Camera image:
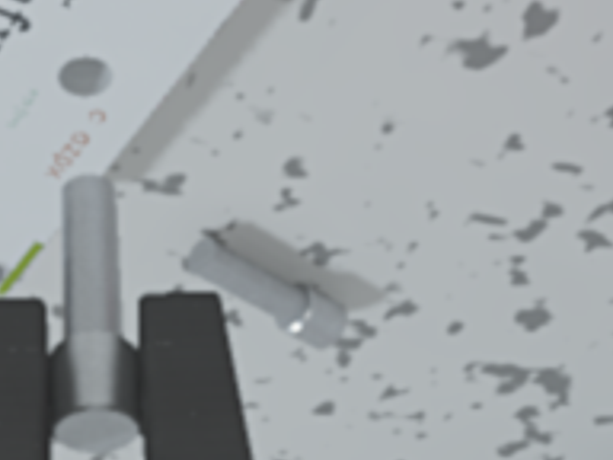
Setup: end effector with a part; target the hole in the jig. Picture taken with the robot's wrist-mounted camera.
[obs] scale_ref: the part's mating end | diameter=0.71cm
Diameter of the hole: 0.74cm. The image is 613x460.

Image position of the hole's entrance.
(85, 77)

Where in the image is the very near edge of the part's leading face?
(87, 174)

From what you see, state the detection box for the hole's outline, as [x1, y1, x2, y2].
[57, 56, 112, 96]

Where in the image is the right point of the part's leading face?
(116, 191)

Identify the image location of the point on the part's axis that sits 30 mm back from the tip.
(95, 396)

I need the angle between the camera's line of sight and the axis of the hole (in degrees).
44.3°

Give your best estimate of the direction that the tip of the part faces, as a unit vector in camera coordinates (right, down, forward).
[-0.03, -0.82, 0.58]

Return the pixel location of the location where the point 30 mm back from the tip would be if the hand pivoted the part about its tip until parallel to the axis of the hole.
(95, 396)

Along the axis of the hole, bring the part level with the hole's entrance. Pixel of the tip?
(84, 76)

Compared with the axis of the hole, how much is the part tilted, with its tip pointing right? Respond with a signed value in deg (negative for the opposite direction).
0.0

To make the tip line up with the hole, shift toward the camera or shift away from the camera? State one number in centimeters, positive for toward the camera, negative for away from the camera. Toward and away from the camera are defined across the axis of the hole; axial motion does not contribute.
0.0
